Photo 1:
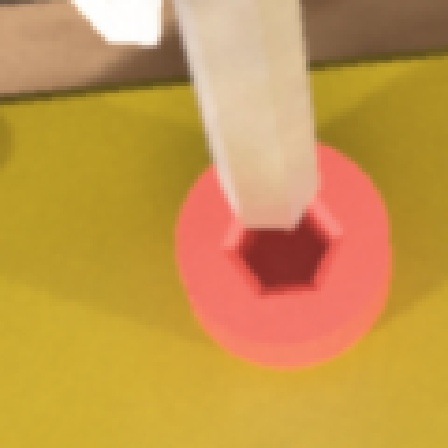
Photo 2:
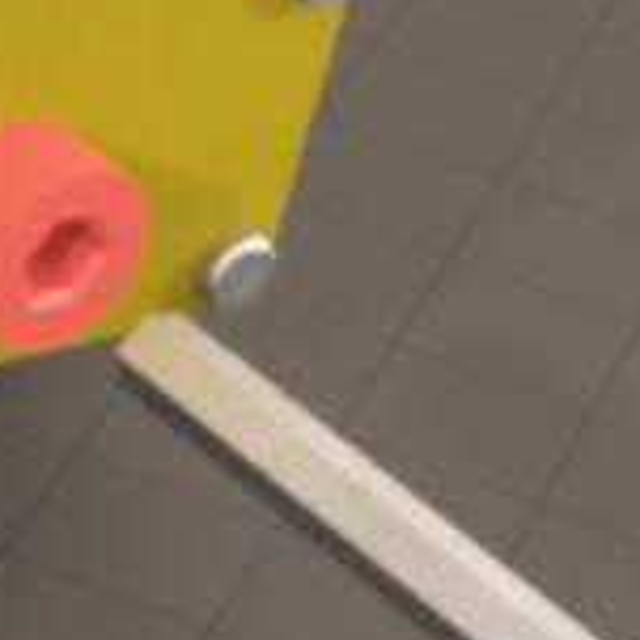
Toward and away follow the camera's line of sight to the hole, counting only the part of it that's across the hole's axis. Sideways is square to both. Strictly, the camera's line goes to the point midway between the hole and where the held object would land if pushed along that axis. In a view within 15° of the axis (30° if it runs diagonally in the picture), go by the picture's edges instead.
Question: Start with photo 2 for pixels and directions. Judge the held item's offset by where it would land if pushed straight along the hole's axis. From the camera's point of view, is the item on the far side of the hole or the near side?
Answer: The far side
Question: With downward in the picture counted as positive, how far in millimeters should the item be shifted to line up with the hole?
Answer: -1 mm
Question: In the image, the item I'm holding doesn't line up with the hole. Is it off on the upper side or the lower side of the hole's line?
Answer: lower
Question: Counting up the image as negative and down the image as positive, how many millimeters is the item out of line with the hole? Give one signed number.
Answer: +1 mm
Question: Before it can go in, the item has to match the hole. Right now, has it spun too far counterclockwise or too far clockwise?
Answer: clockwise
